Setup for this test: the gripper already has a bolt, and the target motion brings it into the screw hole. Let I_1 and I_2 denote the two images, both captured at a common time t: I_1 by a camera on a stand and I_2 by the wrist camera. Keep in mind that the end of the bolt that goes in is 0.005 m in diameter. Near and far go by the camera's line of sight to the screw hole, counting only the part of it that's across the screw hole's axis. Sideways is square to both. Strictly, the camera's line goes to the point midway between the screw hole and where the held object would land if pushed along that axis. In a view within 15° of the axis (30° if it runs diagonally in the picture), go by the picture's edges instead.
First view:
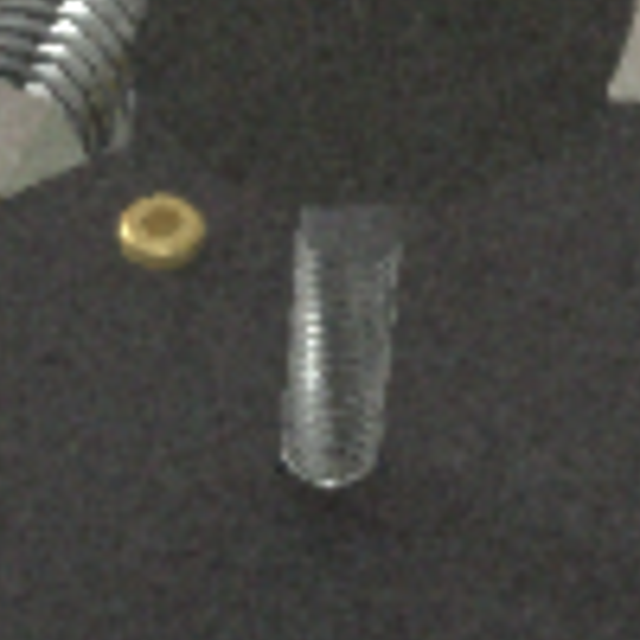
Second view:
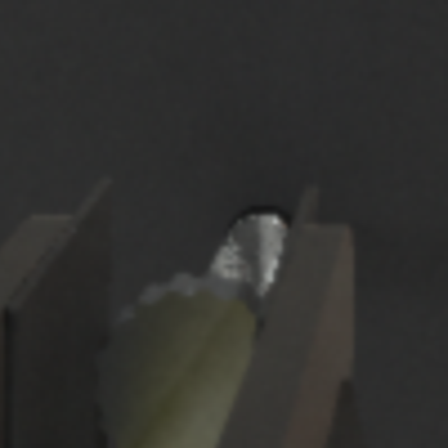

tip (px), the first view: (329, 452)
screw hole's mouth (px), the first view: (332, 471)
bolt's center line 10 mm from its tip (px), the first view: (342, 313)
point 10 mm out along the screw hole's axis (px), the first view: (346, 333)
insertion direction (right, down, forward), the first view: [0.01, 0.58, 0.81]
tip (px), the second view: (260, 246)
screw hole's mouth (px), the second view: (264, 244)
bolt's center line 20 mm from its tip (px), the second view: (219, 333)
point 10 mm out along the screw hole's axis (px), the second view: (246, 285)
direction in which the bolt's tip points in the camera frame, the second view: [-0.01, -0.11, 0.99]
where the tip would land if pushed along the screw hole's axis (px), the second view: (262, 240)
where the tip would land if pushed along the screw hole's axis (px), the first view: (327, 473)
